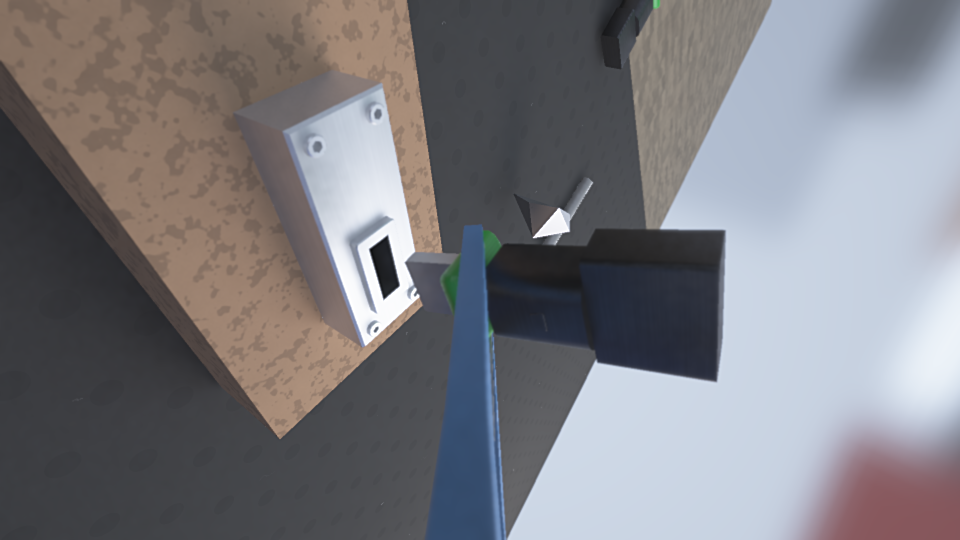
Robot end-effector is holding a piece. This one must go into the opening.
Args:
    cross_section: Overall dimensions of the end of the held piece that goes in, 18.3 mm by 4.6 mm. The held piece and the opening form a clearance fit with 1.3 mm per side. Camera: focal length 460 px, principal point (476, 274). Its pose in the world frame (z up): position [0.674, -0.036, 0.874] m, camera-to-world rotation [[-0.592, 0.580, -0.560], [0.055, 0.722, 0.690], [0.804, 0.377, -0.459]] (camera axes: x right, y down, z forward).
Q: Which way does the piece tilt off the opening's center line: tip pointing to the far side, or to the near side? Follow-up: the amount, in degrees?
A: far side, 7°

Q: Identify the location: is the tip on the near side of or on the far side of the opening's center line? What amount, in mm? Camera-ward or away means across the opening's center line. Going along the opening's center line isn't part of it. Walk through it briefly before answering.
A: Tip at (418, 282), opening at (385, 268)
Gap along the axis ≈ 13.9 mm
Pushed straight in, it lands at (384, 264)
Its miss has a component of 3.0 px to the near side
Scale that way ≈ 2.05 px/mm
Offset = 3.0 / 2.05 = 1.5 mm
Answer: near side, 1.5 mm

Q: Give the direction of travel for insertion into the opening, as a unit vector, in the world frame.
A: [0.00, 0.00, -1.00]

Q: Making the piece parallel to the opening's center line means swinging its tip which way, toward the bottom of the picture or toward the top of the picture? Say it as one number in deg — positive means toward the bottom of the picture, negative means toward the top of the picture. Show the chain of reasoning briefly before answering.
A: Tip at (418, 282)
50 mm back along its center line: (588, 297)
If it were straight, that would be at (574, 362)
The difference has a component of 62.8 px toward the top of the picture
At about 4.23 px/mm, that's 62.8 / 4.23 = 14.8 mm
Its tail end leans asin(14.8 / 50) = 17° that way, so its tip points toward the bottom of the picture
Answer: -17

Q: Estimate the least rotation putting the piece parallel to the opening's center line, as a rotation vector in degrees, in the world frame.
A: [-15, 11, 0]

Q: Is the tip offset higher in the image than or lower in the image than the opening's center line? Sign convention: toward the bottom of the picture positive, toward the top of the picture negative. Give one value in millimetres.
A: -1.0

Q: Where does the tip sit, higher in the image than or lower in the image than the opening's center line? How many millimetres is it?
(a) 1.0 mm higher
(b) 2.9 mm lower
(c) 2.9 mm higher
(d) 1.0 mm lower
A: a

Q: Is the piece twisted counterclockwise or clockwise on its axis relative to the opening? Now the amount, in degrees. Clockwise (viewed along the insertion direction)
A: clockwise, 2°

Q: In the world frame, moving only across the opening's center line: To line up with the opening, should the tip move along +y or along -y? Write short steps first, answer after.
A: Move toward the bottom of the picture ≈ 1.0 mm, along [0.83, 0.56, 0.00]
Move to the far side ≈ 1.5 mm, along [-0.56, 0.83, 0.00]
y: 1.0 × 0.56 + 1.5 × 0.83 = 1.8 mm
Answer: +y

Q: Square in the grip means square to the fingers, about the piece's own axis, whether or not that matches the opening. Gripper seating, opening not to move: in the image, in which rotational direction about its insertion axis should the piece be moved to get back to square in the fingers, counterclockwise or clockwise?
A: Counterclockwise

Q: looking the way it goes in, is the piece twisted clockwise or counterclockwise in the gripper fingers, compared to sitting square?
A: clockwise

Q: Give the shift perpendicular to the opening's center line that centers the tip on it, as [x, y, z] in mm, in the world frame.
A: [0.0, 1.8, 0.0]

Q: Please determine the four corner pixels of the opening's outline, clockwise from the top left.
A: (369, 249), (387, 236), (399, 285), (384, 299)

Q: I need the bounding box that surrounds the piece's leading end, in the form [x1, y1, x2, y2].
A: [403, 253, 432, 309]

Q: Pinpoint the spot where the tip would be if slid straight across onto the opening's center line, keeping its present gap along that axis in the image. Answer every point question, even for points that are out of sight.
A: (419, 286)
